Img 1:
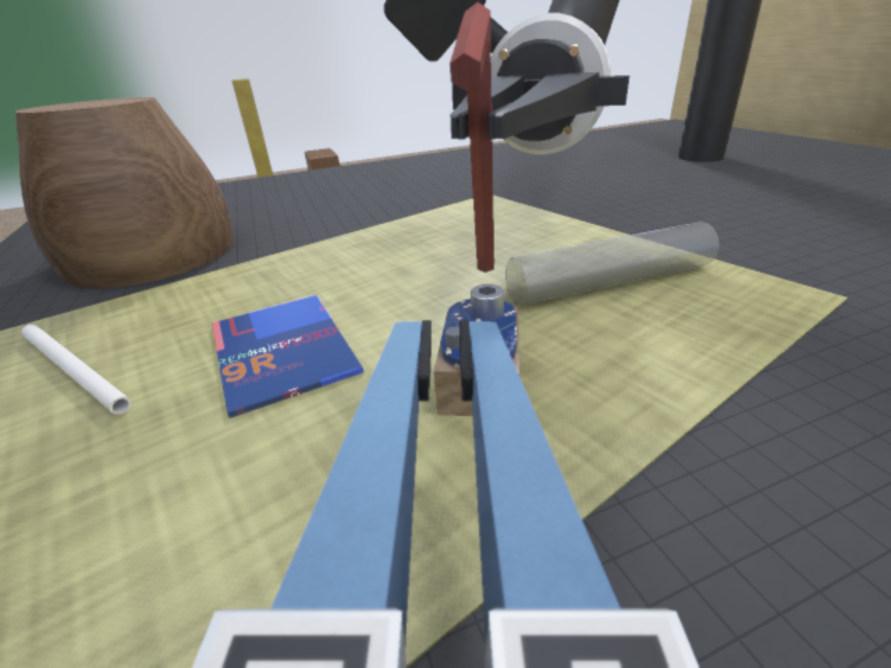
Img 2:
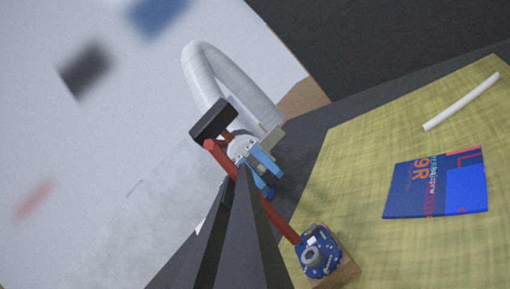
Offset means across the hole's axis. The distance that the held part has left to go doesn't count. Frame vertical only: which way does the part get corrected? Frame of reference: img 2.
Toward the bottom
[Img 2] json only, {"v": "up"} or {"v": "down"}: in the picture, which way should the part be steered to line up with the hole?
{"v": "down"}
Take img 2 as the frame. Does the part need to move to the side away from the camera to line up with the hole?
No
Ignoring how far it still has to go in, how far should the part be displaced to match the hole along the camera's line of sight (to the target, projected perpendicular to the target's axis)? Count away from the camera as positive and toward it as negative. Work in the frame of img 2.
-4.0 mm
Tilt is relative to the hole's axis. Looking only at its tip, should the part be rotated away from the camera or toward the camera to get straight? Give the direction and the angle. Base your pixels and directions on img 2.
Away from the camera, 17°
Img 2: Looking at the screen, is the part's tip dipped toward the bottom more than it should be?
Yes
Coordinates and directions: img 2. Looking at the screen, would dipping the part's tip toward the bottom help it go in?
No
